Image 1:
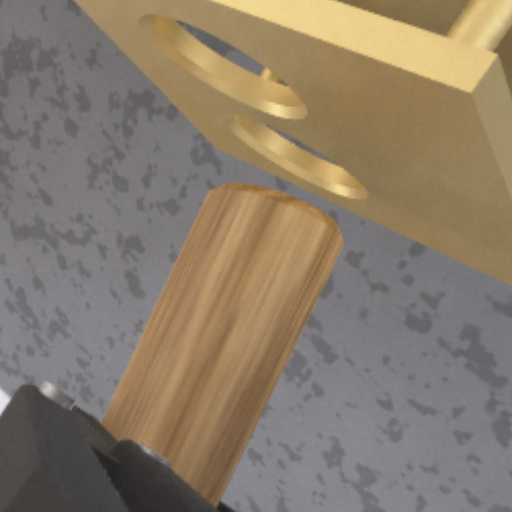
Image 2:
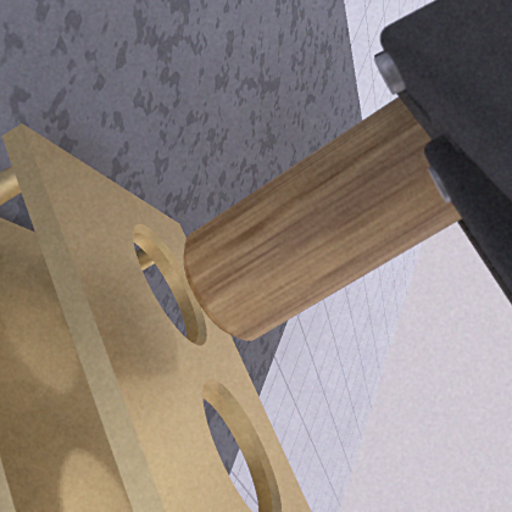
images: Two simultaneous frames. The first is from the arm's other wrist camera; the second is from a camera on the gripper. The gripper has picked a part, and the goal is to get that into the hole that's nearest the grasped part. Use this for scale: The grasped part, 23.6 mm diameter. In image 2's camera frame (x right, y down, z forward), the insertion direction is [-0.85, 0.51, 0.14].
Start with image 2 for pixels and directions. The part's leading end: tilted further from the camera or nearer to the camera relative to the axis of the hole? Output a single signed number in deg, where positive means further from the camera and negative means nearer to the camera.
10
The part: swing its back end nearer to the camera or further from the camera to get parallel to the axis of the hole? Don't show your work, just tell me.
Further
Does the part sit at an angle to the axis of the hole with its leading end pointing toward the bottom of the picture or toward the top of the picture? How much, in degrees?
2° down
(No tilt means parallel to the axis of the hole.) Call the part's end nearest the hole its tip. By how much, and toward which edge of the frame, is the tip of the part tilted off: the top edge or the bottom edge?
2° toward the bottom edge
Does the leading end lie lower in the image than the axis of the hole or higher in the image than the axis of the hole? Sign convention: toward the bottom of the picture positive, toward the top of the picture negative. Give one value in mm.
6
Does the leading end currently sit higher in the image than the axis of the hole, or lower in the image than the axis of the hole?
Lower
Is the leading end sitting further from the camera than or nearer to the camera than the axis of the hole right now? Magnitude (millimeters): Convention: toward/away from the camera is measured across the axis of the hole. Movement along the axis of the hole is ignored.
10 mm nearer
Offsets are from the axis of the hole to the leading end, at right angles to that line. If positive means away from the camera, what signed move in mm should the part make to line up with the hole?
+10 mm
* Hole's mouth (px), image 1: (294, 157)
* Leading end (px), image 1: (279, 207)
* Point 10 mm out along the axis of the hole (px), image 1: (260, 207)
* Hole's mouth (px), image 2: (170, 283)
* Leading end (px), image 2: (215, 289)
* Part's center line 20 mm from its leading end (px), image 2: (299, 237)
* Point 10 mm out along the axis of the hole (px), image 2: (211, 259)
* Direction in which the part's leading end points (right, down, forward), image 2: [-0.78, 0.54, 0.31]
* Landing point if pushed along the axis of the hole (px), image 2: (172, 314)
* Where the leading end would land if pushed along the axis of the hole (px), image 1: (315, 155)
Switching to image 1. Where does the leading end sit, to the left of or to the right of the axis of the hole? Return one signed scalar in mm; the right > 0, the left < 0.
3
